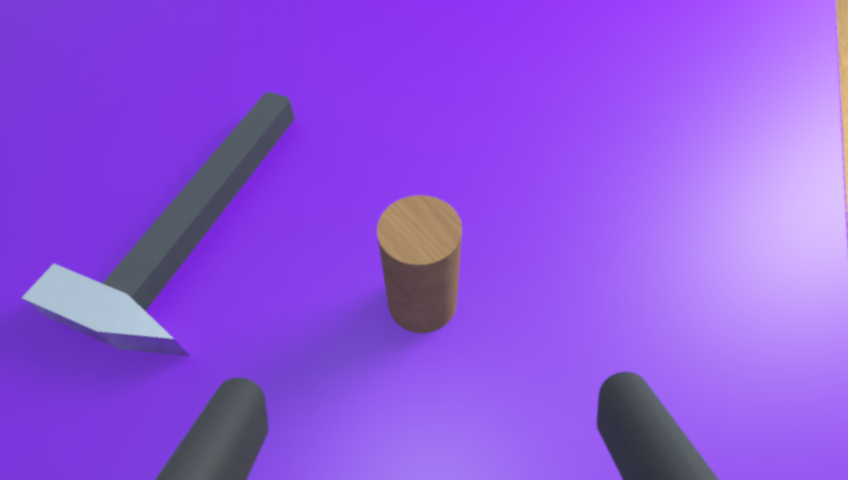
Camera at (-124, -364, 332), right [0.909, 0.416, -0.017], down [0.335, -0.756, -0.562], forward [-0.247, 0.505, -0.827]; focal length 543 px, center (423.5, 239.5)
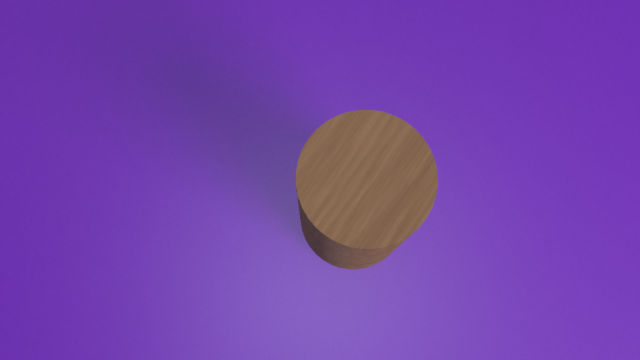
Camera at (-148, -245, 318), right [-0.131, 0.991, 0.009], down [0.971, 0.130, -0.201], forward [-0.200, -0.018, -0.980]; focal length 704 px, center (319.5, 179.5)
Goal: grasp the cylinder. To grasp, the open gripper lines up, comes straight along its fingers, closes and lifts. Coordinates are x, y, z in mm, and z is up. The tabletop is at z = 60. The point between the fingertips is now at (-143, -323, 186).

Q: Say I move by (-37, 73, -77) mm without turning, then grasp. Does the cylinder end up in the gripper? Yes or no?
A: No

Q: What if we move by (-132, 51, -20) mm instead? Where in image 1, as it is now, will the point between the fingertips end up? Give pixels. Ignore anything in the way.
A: (186, 174)

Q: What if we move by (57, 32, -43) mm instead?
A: (626, 431)

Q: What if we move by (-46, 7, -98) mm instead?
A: (345, 418)

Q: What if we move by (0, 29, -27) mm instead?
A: (467, 353)

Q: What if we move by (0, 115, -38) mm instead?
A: (540, 193)

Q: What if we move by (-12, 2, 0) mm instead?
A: (394, 383)
